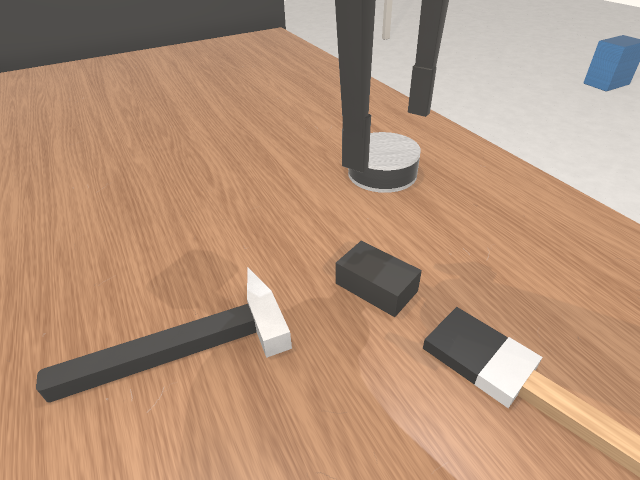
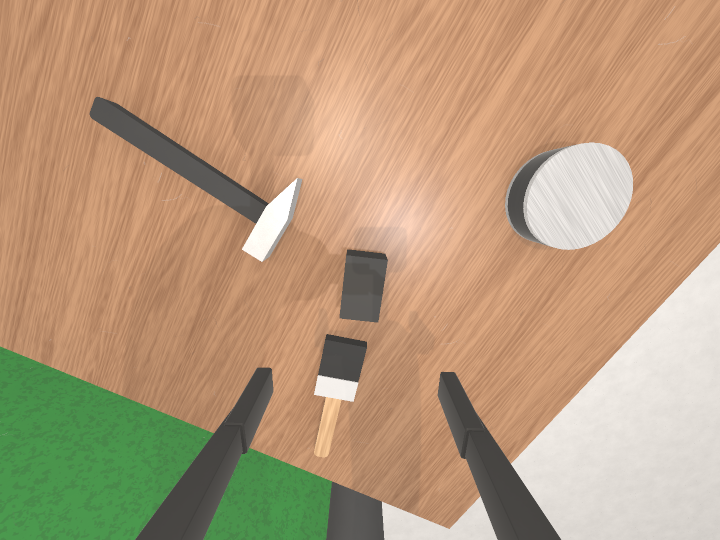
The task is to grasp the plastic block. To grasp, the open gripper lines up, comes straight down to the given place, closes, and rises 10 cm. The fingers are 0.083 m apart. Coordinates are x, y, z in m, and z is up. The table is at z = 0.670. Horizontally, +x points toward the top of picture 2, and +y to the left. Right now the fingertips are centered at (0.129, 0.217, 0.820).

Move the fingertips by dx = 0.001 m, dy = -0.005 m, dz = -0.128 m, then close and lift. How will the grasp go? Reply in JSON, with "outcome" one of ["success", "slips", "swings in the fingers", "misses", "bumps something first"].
{"outcome": "success"}
